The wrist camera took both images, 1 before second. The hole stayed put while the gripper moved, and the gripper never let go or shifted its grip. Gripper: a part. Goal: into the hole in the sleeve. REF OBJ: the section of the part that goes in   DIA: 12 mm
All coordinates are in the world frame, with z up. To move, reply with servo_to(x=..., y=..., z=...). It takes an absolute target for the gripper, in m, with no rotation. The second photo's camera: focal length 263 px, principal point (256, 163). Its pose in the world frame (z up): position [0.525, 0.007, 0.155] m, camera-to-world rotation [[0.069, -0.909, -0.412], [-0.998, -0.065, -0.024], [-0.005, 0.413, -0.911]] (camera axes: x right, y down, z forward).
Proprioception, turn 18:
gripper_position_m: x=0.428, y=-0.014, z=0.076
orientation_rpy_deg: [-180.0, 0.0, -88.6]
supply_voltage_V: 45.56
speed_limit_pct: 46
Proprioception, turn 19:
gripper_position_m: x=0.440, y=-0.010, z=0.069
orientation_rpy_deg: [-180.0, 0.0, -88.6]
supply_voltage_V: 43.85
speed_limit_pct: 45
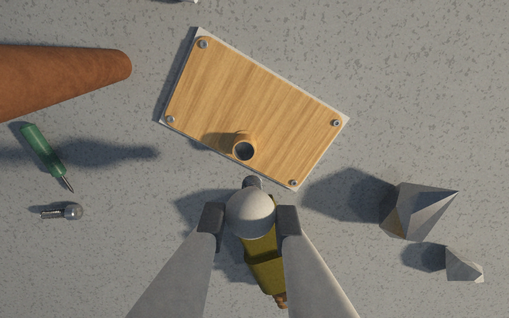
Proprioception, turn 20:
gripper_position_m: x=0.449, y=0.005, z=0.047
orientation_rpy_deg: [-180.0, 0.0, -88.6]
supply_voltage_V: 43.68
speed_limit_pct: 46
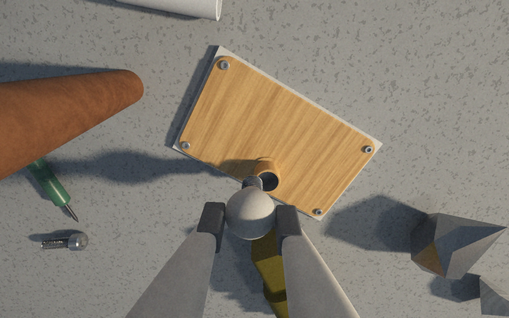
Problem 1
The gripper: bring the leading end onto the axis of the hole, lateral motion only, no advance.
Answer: servo_to(x=0.450, y=-0.004, z=0.047)
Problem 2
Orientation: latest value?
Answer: [-180.0, 0.0, -88.6]
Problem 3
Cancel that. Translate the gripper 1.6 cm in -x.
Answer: servo_to(x=0.433, y=0.005, z=0.047)
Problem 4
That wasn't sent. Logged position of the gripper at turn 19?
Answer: x=0.440, y=-0.010, z=0.069
